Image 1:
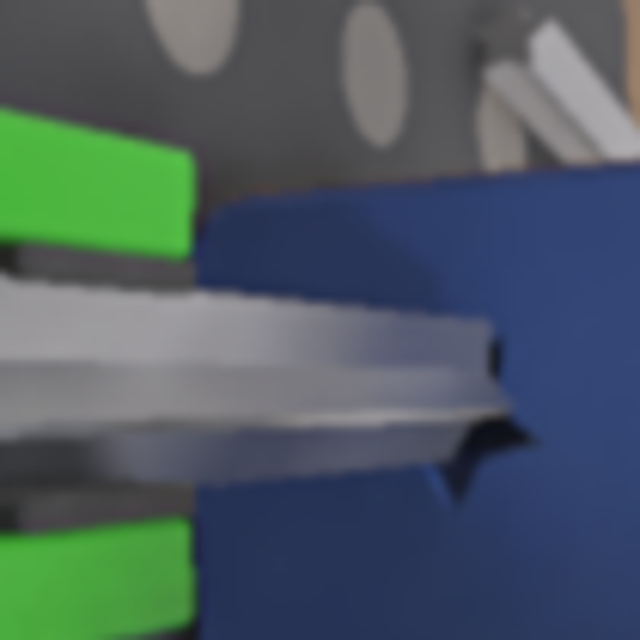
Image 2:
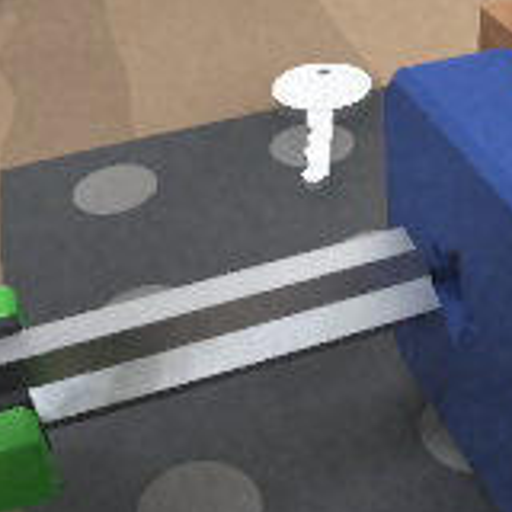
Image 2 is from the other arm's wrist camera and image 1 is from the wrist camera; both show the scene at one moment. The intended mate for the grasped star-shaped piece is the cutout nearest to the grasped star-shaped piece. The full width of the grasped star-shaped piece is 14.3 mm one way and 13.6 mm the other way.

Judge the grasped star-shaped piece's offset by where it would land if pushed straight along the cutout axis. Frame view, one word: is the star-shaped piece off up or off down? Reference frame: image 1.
up
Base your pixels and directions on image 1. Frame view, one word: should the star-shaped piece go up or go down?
down
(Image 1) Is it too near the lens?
Yes
